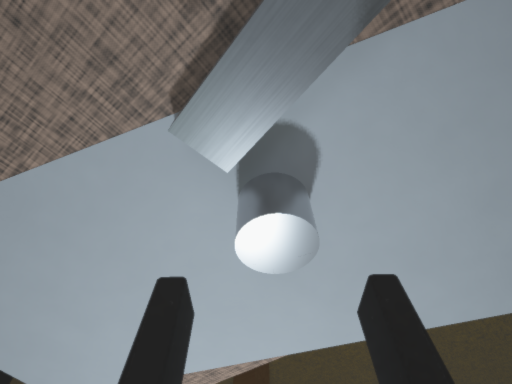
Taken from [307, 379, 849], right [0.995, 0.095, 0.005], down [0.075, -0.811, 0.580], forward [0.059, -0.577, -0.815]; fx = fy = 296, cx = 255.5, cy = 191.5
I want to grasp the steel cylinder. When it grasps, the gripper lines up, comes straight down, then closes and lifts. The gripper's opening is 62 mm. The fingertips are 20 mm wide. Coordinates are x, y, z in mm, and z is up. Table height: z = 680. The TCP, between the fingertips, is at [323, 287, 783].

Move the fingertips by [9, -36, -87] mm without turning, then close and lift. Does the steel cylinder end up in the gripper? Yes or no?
Yes

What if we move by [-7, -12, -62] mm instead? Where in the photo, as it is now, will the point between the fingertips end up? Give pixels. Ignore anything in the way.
[253, 211]

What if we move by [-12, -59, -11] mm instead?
[235, 345]

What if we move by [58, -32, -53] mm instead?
[362, 255]
